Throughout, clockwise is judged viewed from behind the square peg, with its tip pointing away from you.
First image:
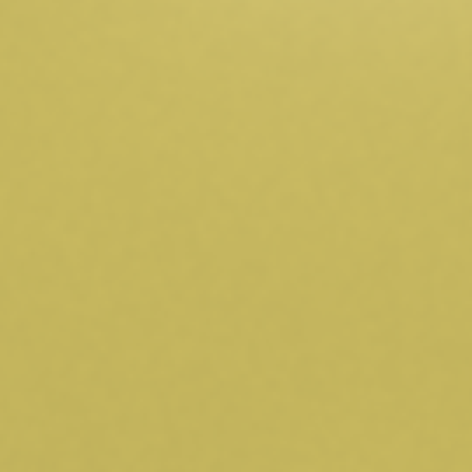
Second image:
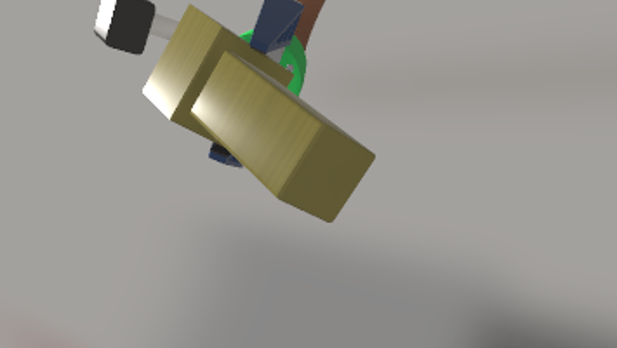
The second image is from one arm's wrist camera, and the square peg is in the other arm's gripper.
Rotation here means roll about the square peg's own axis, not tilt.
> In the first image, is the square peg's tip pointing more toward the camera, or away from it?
Away

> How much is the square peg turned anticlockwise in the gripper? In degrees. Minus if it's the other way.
12

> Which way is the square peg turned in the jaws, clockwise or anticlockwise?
Anticlockwise
